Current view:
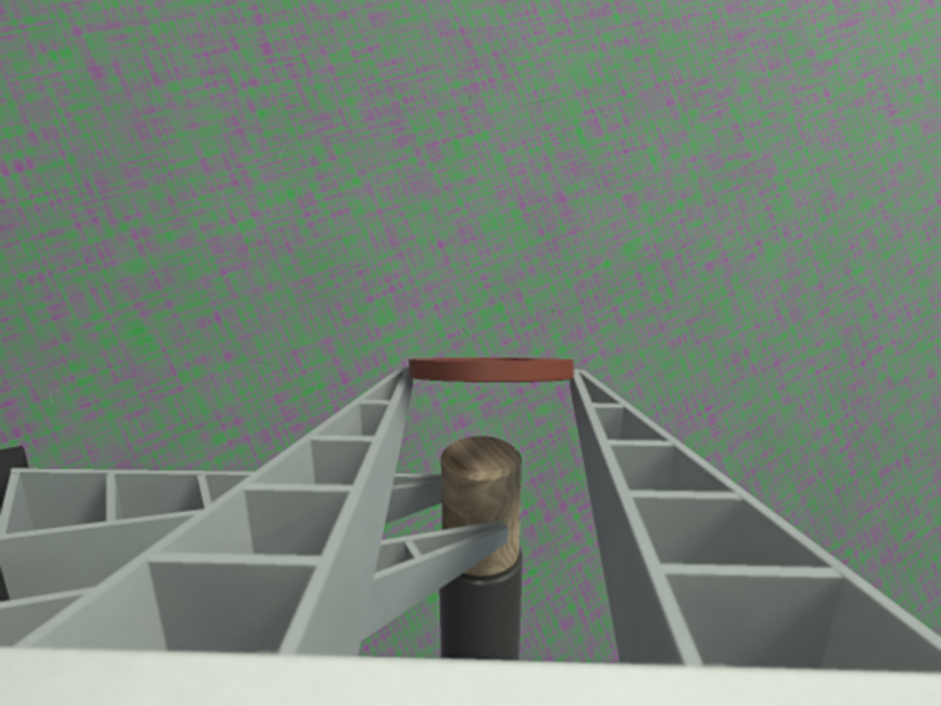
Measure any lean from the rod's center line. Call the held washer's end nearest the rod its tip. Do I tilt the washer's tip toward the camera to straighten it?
No.
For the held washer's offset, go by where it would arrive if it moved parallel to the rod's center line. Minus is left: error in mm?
2.2 mm
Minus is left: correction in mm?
-2.2 mm
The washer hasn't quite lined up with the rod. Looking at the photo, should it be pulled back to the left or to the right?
It should be pulled back to the left.
